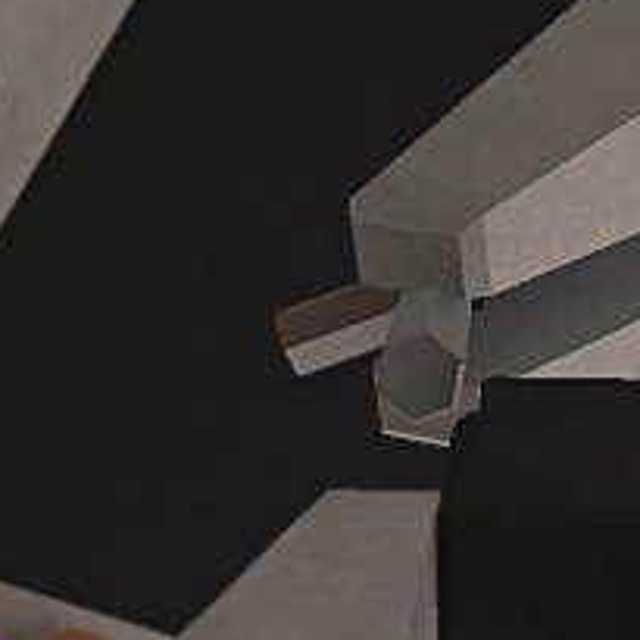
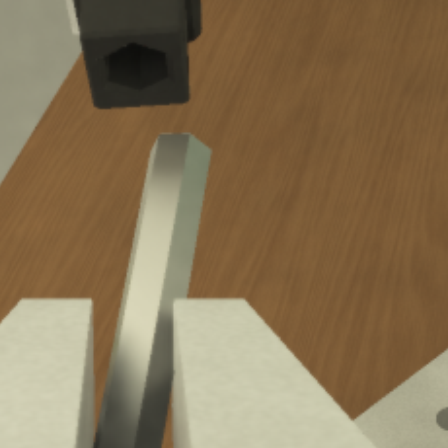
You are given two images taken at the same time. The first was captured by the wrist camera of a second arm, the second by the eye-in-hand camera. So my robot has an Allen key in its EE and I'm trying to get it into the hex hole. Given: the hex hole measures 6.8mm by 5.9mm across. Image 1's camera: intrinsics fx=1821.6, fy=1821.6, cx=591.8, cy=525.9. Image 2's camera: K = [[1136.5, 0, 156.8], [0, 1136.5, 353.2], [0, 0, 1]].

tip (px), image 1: [419, 380]
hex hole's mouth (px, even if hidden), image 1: [562, 443]
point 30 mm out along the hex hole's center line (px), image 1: [564, 298]
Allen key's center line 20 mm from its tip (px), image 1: [431, 329]
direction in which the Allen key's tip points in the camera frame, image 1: [0.05, 0.28, -0.96]
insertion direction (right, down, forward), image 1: [0.01, 0.44, -0.90]
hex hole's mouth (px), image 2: [136, 72]
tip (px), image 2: [181, 147]
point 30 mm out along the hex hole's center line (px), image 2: [137, 347]
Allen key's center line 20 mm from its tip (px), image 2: [150, 319]
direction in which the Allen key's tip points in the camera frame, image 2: [0.16, -0.89, 0.42]
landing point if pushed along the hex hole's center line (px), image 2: [181, 133]
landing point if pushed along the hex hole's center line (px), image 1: [417, 390]
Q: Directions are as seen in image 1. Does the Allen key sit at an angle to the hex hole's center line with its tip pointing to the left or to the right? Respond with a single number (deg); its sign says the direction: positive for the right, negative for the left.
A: 0.9
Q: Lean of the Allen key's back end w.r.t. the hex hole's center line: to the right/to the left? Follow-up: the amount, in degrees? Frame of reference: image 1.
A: 0.9 degrees left
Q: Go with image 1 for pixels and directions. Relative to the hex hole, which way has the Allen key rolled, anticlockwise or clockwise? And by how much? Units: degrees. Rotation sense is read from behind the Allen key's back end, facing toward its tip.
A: 20.5 degrees clockwise
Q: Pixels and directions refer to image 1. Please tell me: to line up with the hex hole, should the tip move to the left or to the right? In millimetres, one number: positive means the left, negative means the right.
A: -10
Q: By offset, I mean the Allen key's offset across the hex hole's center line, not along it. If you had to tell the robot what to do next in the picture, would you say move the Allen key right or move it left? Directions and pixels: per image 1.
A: I'd say move it right.
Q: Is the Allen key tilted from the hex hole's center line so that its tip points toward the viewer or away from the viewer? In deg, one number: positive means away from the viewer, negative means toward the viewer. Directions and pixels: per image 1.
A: -10.1
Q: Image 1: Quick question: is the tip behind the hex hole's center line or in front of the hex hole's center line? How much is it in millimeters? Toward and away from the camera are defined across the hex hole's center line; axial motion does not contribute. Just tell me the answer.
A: 3 mm in front
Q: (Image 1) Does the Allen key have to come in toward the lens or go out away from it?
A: out
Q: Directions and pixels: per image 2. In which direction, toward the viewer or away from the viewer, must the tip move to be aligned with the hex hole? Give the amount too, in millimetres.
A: 9 mm toward
